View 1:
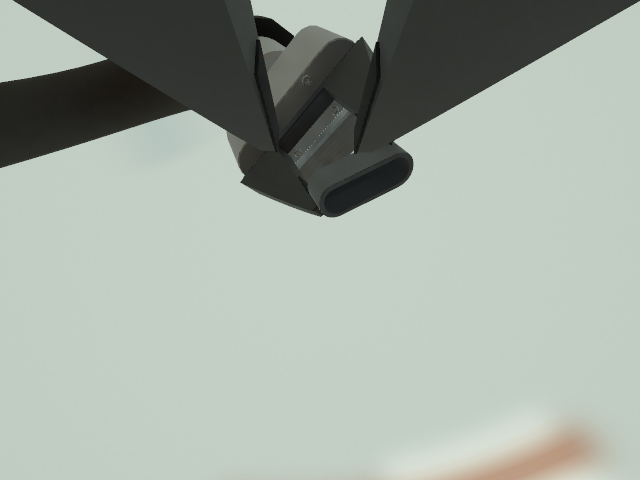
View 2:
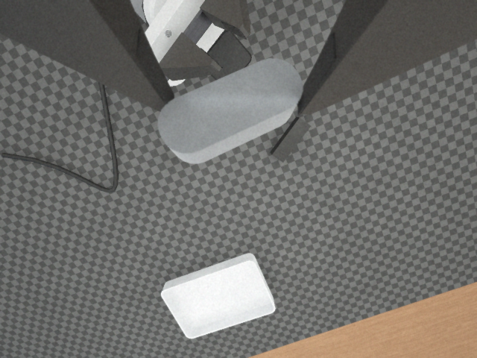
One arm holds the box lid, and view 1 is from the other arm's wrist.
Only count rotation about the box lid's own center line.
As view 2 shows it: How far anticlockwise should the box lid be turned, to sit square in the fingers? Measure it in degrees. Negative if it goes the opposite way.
-27
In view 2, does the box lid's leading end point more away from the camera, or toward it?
away
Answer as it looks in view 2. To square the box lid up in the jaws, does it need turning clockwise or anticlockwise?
clockwise
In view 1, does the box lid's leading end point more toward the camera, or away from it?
toward
